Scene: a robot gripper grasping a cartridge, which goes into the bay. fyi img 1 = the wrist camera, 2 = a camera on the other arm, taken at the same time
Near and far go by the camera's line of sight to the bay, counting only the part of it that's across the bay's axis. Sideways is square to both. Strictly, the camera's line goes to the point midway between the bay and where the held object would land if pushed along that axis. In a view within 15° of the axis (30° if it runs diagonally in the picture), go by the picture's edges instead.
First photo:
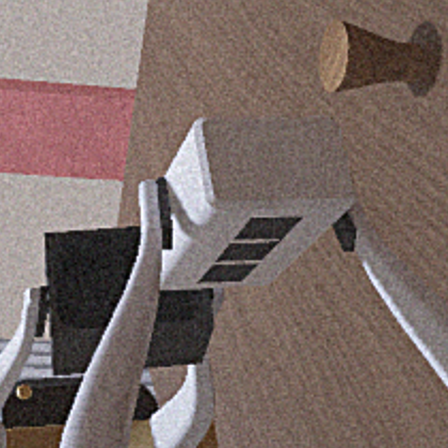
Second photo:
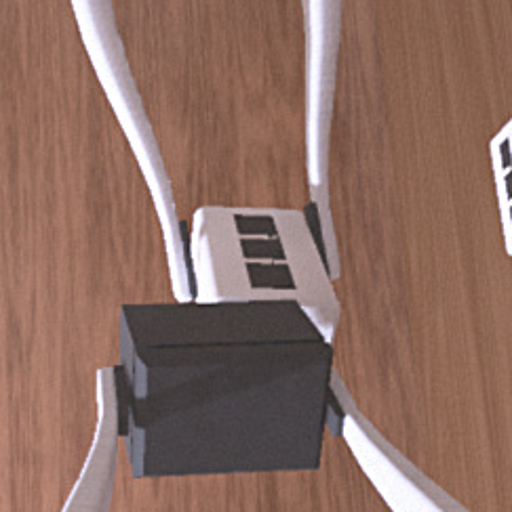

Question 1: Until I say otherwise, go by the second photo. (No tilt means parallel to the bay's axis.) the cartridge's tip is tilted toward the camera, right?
no
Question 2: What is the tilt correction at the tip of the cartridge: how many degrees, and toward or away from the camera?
4° toward the camera
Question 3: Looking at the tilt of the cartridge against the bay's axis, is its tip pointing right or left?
Left
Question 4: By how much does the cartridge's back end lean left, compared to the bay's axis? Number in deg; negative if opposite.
-10
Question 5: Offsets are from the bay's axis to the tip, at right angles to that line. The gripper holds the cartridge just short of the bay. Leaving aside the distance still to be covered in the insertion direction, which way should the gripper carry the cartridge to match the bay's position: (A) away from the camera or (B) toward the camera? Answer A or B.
B
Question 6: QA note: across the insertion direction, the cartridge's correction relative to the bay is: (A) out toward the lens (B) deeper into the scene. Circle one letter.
A
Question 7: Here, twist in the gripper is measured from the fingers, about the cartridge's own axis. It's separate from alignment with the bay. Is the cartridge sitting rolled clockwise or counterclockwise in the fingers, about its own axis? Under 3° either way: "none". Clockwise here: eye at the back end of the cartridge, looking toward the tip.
Counterclockwise
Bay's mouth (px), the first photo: (126, 277)
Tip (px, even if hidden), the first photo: (206, 249)
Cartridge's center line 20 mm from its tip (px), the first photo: (233, 214)
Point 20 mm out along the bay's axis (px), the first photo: (132, 233)
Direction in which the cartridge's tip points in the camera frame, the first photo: [-0.17, 0.50, 0.85]
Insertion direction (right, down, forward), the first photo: [-0.03, 0.61, 0.79]
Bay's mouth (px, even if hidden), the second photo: (205, 358)
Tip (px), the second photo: (271, 335)
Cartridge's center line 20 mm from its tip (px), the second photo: (259, 288)
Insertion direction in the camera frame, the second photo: [0.08, 0.38, -0.92]
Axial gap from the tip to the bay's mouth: 10 mm
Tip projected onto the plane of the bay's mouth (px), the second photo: (285, 356)
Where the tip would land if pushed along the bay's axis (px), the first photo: (200, 270)
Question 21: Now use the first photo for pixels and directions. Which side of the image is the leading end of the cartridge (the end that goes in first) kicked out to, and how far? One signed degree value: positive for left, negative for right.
9°
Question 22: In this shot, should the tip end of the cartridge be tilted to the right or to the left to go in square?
It should be tilted to the right.
